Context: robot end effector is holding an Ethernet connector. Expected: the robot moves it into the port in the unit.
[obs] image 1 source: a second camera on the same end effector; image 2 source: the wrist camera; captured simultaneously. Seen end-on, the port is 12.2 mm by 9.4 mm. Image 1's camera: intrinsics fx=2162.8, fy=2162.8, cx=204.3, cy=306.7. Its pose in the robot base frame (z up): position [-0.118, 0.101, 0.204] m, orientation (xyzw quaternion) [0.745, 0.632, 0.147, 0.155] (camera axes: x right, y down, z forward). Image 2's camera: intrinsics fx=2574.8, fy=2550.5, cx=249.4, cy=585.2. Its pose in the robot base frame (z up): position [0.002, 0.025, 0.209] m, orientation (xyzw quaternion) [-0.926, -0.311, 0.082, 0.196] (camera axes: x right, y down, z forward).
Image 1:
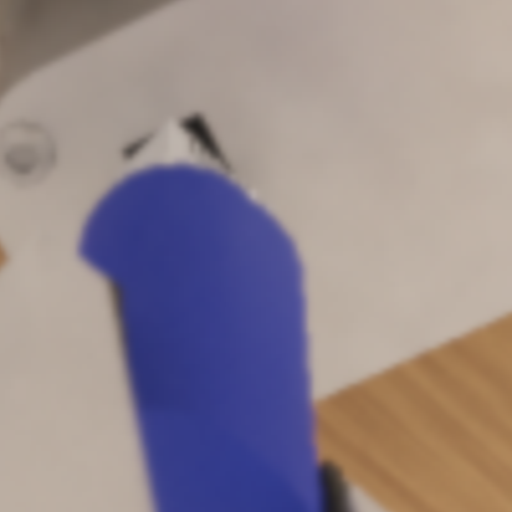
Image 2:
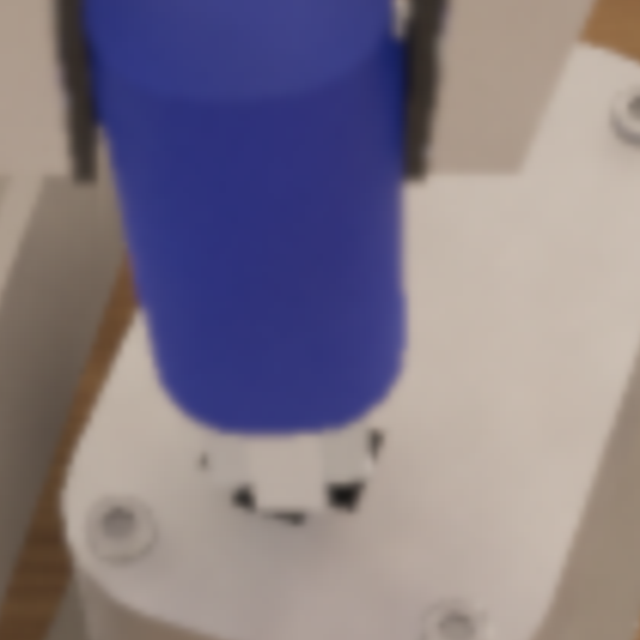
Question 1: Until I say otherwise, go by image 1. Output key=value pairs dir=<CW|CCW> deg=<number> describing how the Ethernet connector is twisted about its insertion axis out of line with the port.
dir=CCW deg=20.0
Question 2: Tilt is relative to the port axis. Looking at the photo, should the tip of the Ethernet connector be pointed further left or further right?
It should be pointed further left.
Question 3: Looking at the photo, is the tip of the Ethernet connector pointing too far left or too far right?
It's pointing too far right.
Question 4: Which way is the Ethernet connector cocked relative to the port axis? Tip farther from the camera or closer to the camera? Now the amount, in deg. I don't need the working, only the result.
0.8° farther
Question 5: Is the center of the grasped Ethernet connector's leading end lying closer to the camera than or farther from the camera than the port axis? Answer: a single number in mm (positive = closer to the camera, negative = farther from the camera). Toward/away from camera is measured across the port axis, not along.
0.2
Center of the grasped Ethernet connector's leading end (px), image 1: (195, 193)
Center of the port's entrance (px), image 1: (194, 193)
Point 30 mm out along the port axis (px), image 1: (202, 354)
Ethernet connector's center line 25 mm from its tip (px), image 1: (188, 320)
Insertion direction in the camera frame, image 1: [-0.02, -0.42, 0.91]
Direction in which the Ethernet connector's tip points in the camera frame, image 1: [0.02, -0.41, 0.91]
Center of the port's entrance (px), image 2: (292, 449)
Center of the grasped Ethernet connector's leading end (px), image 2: (291, 444)
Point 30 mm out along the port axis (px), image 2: (284, 231)
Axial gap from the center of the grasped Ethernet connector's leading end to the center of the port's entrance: 0.4 mm
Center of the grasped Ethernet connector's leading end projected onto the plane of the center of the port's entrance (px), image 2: (291, 447)
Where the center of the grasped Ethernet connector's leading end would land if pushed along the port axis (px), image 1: (195, 191)
